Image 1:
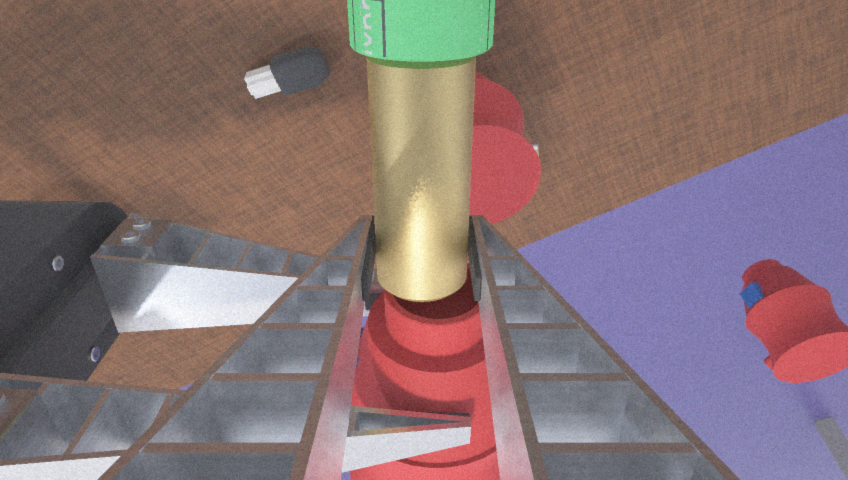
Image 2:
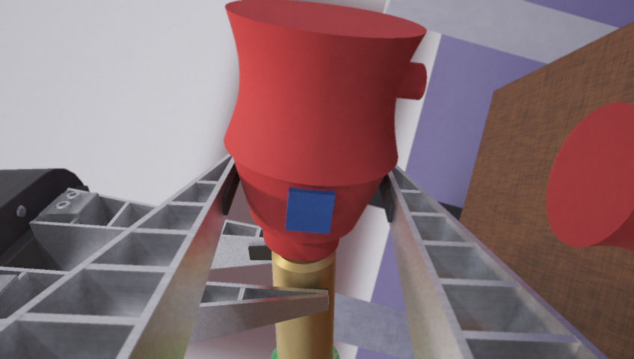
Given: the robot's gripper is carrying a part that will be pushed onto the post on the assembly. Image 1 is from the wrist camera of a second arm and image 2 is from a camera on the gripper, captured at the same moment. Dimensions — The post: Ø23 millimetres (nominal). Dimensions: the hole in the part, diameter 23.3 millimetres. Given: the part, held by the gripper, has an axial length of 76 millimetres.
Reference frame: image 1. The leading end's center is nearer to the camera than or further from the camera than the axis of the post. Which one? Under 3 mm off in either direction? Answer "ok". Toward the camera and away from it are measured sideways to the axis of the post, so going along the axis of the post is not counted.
ok
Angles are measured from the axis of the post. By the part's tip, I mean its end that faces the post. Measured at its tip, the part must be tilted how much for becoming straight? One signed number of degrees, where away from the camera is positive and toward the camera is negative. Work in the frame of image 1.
+6°
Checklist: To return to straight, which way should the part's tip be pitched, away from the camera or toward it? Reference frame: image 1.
The tip should be pitched 6° away from the camera.
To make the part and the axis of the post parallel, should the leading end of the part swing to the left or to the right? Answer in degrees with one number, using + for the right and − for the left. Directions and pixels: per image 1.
-1
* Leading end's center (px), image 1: (437, 287)
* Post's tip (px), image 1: (421, 280)
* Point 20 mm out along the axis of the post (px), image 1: (422, 340)
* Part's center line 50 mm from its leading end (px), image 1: (433, 410)
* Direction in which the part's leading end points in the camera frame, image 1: [0.01, -0.81, -0.59]
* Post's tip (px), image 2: (303, 247)
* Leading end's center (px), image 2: (301, 237)
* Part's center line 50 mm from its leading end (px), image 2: (316, 105)
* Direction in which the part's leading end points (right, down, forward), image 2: [-0.11, 0.87, 0.48]
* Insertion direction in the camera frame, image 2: [-0.01, 0.88, 0.47]
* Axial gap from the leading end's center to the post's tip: 1.5 mm
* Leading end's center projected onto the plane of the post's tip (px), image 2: (301, 240)
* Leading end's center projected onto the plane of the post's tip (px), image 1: (437, 282)
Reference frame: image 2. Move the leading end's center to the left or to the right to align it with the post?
Right
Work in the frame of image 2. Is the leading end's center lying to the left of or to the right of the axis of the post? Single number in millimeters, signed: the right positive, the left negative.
-0.9
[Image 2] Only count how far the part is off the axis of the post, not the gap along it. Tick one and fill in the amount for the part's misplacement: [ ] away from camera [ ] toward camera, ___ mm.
Away from camera, 4.1 mm
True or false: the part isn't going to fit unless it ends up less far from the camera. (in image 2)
True
